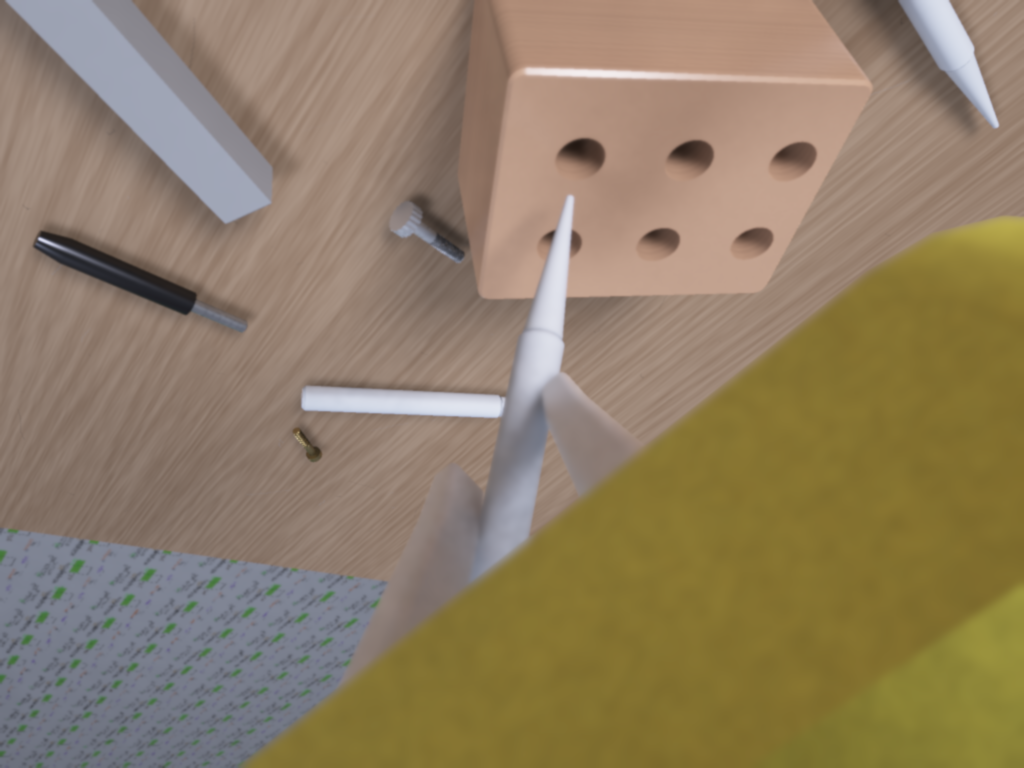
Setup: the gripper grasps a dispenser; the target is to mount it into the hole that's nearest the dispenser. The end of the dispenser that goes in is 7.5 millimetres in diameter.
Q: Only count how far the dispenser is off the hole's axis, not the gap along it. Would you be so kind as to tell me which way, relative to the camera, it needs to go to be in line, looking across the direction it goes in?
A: Toward the camera
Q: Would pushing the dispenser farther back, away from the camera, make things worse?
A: Yes
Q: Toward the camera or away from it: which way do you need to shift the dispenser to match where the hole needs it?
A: Toward
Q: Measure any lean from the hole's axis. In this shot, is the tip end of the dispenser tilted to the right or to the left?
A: It's tilted to the right.
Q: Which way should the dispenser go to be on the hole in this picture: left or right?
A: right
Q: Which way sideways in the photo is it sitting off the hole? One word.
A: left
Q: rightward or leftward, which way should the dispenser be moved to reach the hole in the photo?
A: rightward
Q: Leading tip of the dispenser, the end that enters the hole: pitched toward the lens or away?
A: Toward the lens
